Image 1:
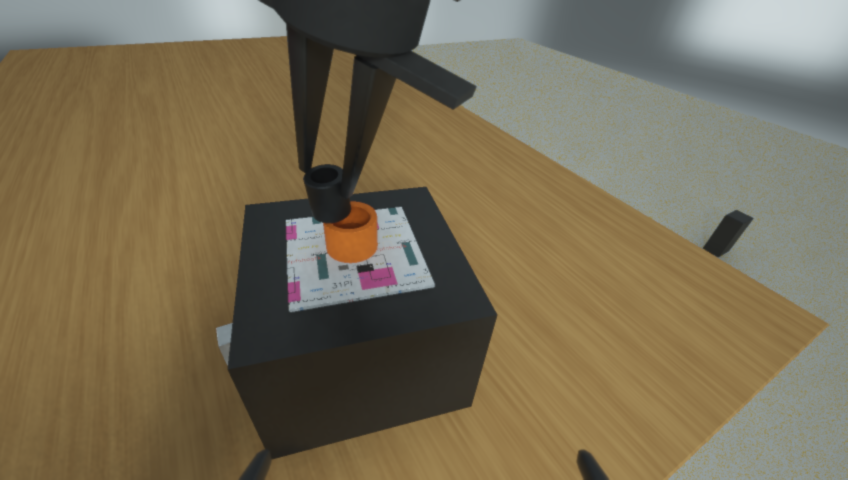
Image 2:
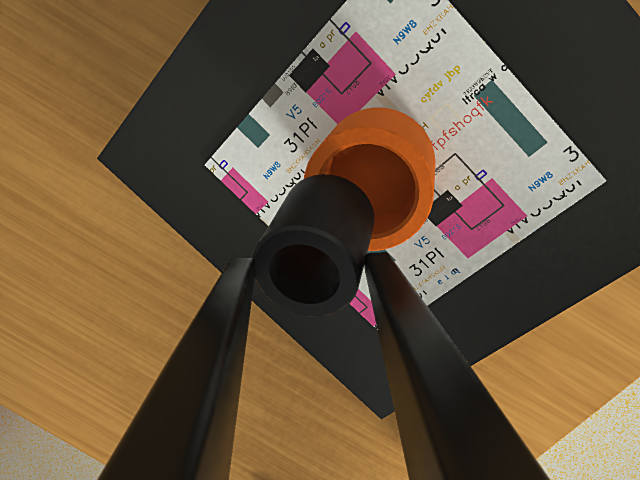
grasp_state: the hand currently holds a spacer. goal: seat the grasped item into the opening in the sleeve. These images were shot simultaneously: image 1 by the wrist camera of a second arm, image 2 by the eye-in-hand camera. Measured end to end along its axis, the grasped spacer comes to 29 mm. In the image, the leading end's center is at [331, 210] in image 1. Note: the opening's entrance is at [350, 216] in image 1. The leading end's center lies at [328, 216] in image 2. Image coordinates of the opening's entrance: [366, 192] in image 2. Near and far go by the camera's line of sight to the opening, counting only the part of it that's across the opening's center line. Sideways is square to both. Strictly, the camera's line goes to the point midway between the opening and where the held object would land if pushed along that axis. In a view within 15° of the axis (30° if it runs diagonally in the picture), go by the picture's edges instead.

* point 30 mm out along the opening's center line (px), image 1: [347, 178]
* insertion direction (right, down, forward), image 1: [-0.06, 0.77, 0.63]
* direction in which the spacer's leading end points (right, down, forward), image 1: [-0.01, 0.71, 0.70]
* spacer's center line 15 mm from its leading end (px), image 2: [317, 244]
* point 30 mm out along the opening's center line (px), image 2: [349, 235]
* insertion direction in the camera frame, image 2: [0.22, -0.42, 0.88]
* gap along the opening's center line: 0.46 cm
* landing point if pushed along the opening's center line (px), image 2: [331, 210]
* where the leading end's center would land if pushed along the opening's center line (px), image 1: [332, 215]
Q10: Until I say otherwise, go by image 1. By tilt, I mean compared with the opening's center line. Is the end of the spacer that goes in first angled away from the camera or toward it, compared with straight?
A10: away
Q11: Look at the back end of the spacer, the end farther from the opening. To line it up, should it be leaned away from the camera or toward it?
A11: Away
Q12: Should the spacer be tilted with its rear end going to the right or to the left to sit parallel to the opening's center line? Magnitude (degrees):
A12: 4.2° right
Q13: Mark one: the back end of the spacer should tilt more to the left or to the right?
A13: right
